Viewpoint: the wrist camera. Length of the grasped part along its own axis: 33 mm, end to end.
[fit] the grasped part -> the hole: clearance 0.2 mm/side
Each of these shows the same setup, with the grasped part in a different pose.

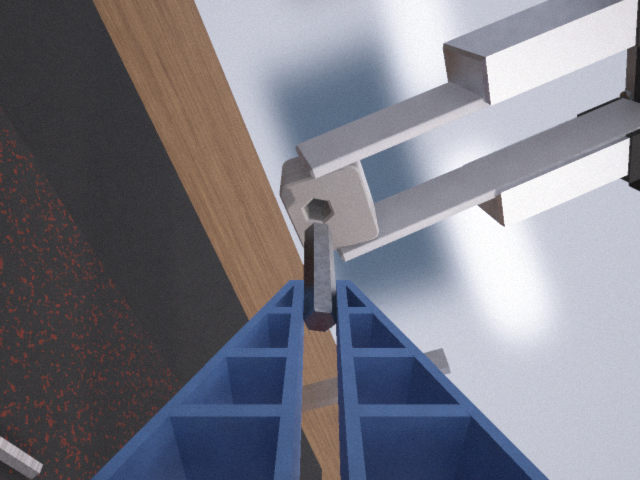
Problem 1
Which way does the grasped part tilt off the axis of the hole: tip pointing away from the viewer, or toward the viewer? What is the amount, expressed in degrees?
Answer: 0 deg
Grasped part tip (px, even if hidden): [318, 232]

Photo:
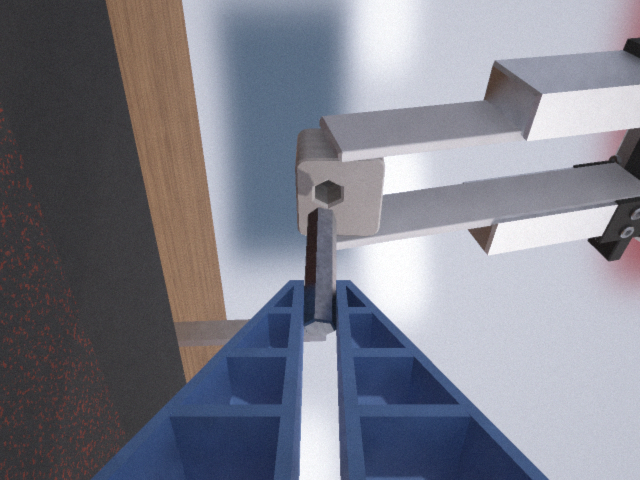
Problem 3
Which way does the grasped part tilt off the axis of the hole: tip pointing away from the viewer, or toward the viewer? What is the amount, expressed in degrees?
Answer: 9 deg toward
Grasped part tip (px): [322, 215]

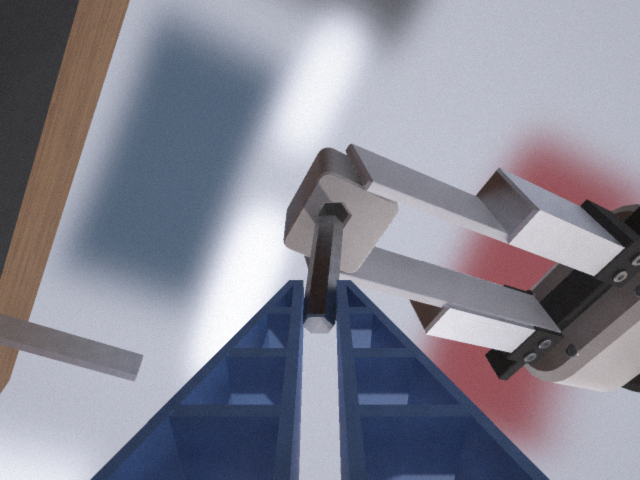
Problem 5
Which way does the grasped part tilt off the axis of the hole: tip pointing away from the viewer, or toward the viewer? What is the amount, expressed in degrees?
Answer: 9 deg toward
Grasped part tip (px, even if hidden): [329, 224]

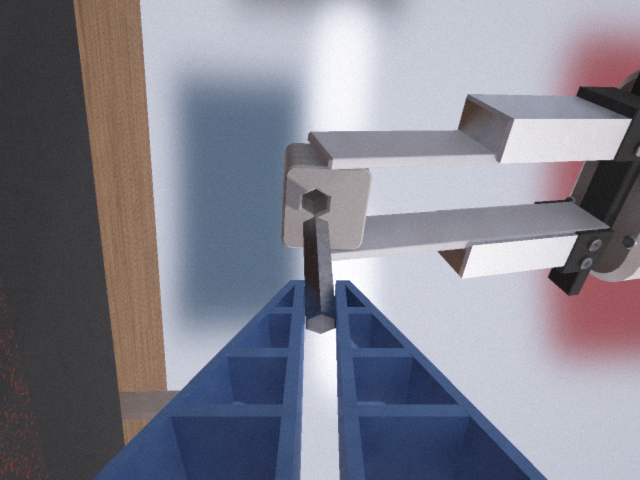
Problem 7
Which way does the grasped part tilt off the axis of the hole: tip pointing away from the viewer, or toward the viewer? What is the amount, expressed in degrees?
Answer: 7 deg toward
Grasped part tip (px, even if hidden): [315, 226]

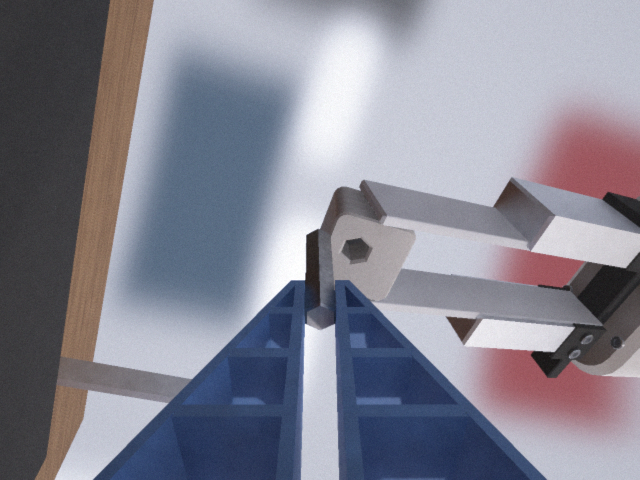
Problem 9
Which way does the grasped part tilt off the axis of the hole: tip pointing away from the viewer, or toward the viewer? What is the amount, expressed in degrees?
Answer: 3 deg away
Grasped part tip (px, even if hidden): [318, 239]

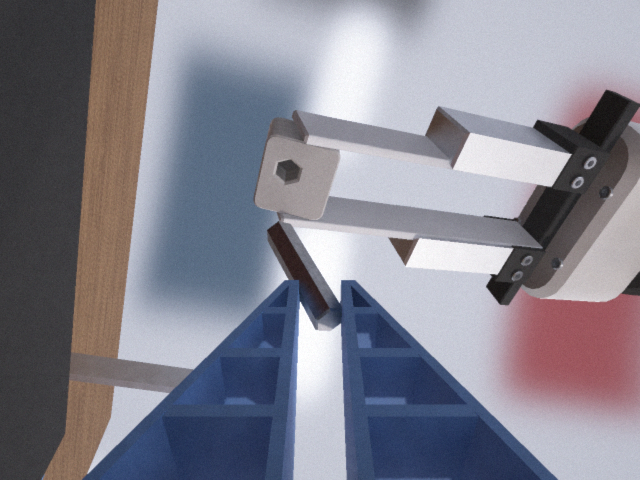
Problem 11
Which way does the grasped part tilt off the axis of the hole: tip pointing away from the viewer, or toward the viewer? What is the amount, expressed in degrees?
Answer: 3 deg toward
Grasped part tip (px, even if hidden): [278, 231]

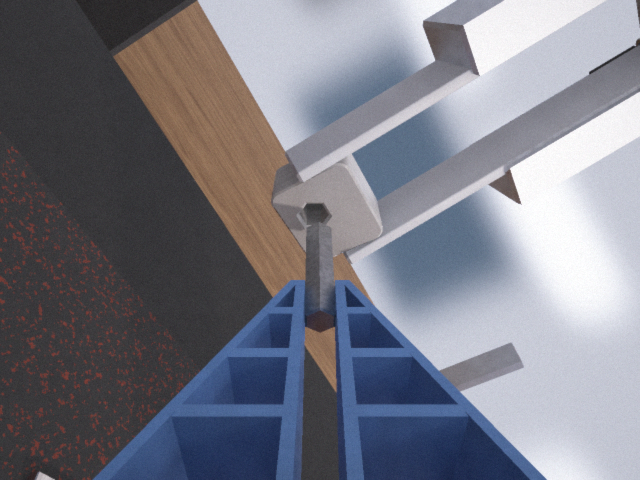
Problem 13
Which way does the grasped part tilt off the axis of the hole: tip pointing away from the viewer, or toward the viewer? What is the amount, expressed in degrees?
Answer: 1 deg toward
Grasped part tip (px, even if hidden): [318, 232]

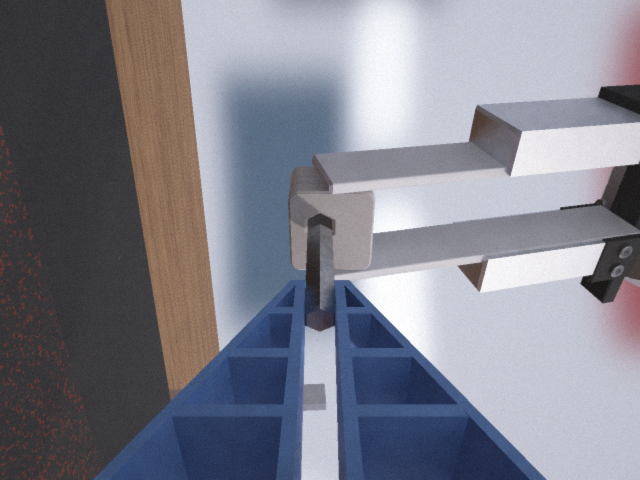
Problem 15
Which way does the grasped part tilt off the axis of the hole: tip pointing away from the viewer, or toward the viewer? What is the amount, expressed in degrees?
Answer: 0 deg
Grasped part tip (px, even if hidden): [319, 235]
